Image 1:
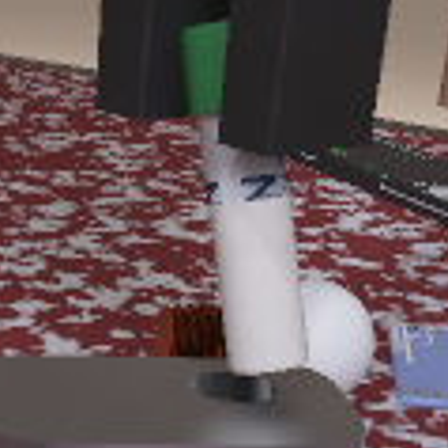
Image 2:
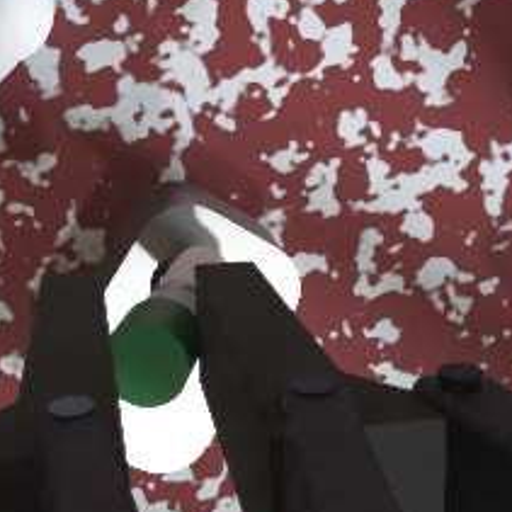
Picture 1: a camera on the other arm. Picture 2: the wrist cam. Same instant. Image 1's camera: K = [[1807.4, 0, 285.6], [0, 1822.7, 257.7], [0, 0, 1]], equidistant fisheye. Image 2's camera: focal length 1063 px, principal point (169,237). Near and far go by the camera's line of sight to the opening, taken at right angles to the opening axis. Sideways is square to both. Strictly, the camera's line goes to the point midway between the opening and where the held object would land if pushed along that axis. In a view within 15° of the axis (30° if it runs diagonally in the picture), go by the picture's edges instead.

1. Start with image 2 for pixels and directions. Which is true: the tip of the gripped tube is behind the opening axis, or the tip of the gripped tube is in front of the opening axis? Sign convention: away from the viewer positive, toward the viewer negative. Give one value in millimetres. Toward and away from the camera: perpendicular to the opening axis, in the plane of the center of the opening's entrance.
-2
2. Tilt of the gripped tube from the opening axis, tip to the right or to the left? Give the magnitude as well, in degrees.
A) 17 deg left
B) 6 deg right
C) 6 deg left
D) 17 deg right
D
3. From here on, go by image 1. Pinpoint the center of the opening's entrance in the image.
(232,386)
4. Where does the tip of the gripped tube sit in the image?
(270,368)
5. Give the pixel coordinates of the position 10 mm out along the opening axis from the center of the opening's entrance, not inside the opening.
(239,313)
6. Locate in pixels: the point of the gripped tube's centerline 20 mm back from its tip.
(250,214)
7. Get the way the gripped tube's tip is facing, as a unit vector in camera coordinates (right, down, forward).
[0.13, 0.99, 0.04]
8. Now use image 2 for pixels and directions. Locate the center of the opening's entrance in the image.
(181,284)
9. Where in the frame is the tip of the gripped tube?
(202,273)
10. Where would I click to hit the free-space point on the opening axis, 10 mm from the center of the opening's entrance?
(188,302)
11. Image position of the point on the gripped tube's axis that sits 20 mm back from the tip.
(179,309)
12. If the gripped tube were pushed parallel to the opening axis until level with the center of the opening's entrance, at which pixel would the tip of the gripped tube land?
(200,268)
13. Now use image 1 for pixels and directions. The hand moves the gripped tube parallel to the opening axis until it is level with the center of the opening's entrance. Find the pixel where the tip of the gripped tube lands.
(267,390)
